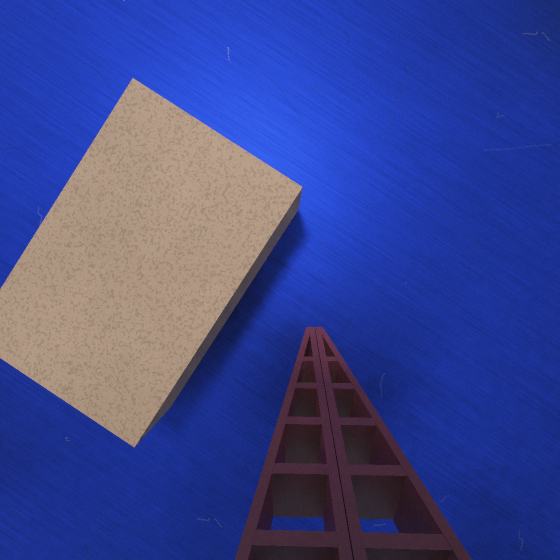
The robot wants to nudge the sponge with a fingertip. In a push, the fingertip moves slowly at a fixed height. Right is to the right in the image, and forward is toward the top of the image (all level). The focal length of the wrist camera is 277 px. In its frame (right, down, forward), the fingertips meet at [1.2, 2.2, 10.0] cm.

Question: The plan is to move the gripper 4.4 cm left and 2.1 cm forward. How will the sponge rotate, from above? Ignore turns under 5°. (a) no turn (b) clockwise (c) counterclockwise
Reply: a
